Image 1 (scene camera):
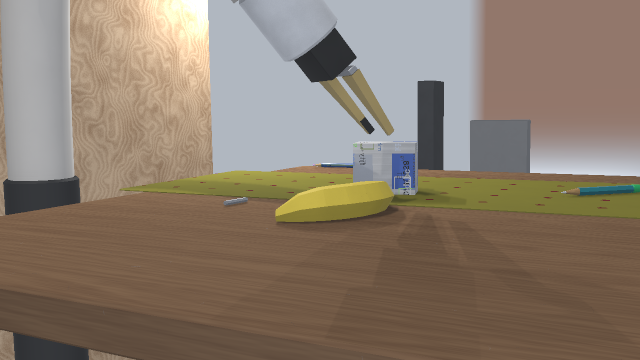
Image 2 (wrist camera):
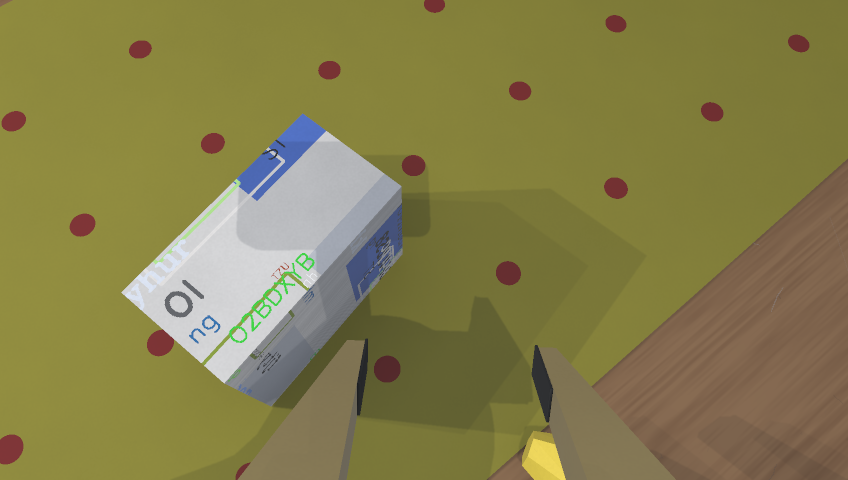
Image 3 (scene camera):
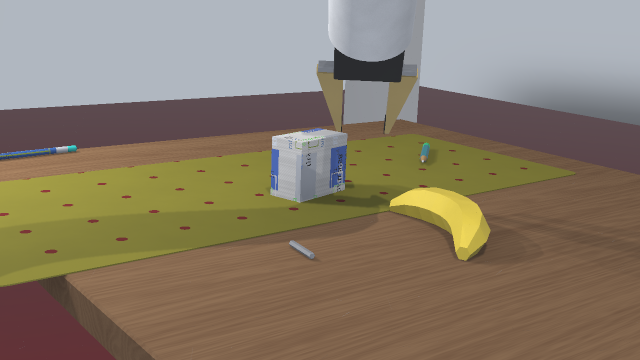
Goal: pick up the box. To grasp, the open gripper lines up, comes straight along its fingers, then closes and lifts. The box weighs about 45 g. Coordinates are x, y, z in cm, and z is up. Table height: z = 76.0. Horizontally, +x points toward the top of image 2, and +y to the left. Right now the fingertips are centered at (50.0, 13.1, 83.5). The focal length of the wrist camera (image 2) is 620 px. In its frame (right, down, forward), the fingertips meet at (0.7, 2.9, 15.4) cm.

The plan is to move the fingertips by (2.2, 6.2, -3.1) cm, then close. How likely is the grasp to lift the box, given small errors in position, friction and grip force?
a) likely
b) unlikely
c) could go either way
b

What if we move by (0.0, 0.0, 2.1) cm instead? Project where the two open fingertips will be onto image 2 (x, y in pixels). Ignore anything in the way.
(362, 335) and (552, 342)

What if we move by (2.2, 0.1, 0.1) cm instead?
(368, 268) and (526, 275)
